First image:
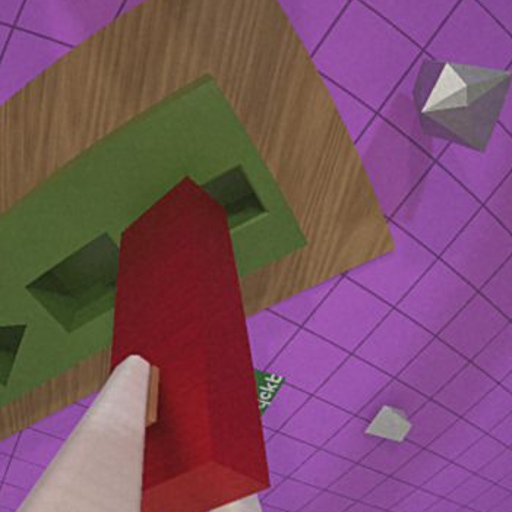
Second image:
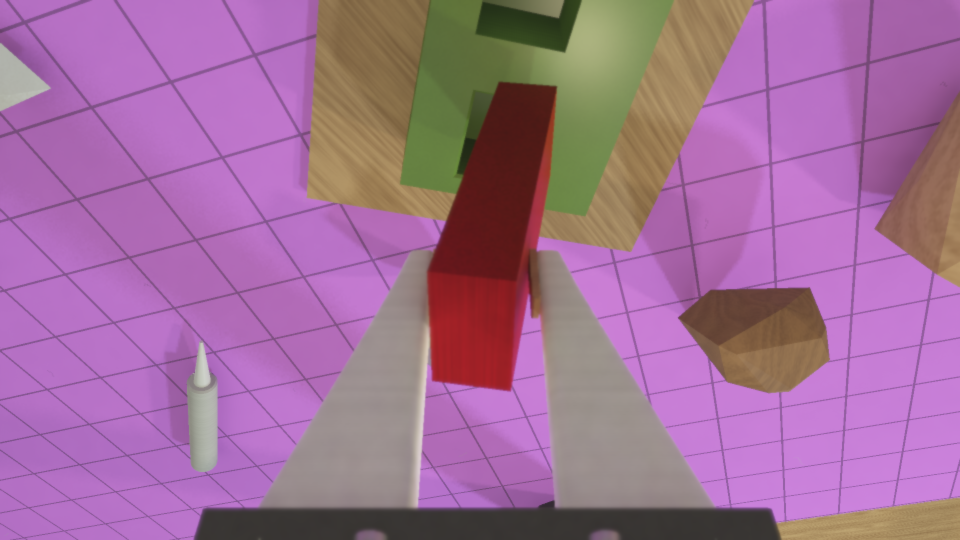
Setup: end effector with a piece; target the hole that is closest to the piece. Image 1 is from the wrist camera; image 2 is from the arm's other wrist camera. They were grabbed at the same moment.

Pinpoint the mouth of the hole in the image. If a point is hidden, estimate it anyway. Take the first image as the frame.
(212, 212)
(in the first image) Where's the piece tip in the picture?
(172, 220)
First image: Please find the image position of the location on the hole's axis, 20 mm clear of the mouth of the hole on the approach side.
(215, 236)
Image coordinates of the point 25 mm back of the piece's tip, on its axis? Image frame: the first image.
(174, 269)
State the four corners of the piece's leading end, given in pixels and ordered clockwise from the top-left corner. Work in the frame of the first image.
(121, 233), (187, 175), (225, 208), (159, 260)
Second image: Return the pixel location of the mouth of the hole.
(494, 141)
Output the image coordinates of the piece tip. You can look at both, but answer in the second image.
(525, 130)
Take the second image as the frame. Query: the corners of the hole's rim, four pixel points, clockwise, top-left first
(475, 93), (535, 104), (510, 185), (456, 175)
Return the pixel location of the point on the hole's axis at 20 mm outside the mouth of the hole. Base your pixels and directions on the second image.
(495, 177)
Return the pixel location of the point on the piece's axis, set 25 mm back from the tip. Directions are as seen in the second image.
(515, 169)
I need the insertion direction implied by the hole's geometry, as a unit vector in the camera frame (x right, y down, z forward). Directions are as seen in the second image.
[0.00, -0.69, 0.73]
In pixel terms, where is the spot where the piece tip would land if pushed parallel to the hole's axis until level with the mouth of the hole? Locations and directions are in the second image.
(524, 116)
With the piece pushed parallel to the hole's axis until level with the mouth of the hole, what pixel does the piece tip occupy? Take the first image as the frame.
(172, 211)
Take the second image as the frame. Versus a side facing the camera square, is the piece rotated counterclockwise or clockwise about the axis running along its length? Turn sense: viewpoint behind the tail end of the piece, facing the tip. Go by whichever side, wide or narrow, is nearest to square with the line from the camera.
Counterclockwise
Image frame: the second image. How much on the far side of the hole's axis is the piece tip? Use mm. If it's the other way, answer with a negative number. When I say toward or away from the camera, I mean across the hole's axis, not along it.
-8.5
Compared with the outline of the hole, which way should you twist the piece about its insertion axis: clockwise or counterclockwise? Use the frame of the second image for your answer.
Twist it clockwise.
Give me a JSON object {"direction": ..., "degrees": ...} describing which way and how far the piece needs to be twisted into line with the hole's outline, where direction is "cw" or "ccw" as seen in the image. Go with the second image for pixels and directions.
{"direction": "cw", "degrees": 12}
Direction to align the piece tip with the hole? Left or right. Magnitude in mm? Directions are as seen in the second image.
10.1 mm left
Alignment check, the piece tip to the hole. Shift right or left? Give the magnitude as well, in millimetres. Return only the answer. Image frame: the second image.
10.1 mm left
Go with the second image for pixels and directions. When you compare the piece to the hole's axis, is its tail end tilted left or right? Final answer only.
Left
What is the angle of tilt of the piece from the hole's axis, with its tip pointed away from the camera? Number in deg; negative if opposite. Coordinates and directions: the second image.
7
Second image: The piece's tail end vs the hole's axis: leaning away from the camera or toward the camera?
Toward
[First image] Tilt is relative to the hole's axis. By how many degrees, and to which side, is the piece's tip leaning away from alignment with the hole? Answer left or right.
2 degrees, left
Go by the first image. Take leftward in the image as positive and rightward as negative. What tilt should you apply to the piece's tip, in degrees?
-2°
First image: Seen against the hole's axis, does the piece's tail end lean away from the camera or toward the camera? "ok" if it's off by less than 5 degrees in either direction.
Away
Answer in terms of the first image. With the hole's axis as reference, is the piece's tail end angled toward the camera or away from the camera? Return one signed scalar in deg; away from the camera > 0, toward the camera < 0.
11
